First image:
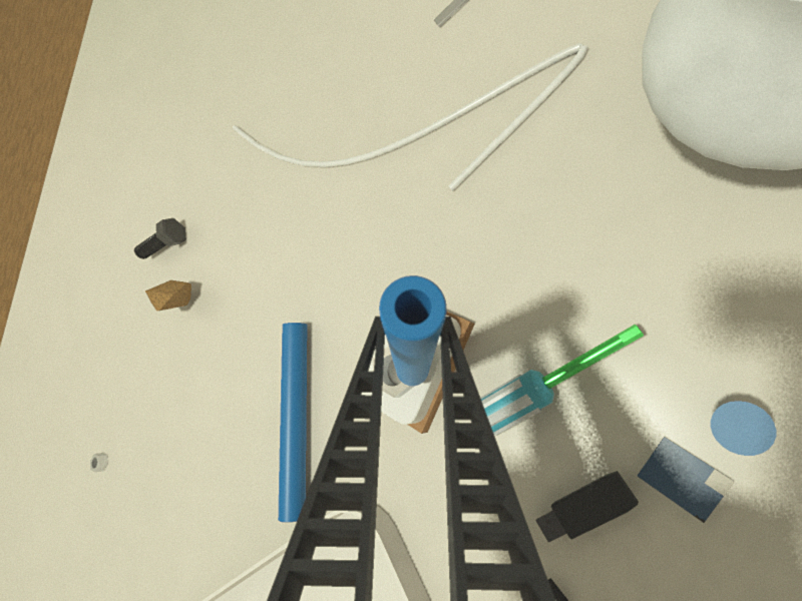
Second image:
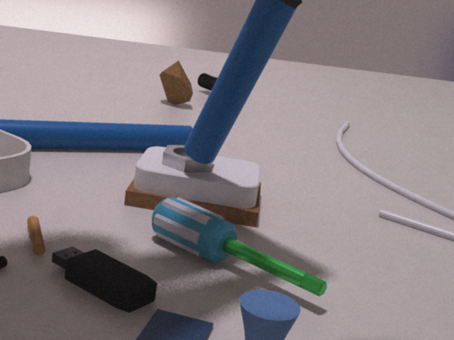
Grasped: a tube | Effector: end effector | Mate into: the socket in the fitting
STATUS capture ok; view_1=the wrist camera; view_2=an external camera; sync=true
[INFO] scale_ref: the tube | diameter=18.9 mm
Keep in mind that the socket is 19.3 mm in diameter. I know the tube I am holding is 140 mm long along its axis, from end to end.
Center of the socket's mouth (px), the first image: (392, 370)
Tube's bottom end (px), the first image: (412, 369)
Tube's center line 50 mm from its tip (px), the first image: (412, 356)
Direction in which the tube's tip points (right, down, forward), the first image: [0.02, 0.27, 0.96]
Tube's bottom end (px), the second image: (200, 151)
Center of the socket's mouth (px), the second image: (189, 152)
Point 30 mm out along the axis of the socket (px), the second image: (196, 103)
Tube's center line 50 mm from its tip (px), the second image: (234, 85)
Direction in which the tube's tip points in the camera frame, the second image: [-0.38, 0.67, 0.64]
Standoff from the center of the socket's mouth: 6.1 mm
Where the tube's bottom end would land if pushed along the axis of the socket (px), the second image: (198, 161)
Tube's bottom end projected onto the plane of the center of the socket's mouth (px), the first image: (417, 370)
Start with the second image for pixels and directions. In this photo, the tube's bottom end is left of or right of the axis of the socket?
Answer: Right
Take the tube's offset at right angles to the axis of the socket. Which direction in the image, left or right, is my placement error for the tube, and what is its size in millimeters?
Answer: Right, 6.1 mm
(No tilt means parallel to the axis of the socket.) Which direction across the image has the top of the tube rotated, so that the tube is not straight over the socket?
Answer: Right
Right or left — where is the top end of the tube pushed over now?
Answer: It is pushed over to the right.
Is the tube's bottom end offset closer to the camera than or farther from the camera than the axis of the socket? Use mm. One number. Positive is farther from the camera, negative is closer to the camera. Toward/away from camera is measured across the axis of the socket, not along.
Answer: -16.0
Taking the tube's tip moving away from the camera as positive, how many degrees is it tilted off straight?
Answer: 24.9°
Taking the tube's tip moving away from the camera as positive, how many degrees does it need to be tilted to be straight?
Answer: -24.9°
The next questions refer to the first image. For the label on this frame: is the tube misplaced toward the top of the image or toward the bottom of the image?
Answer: Top
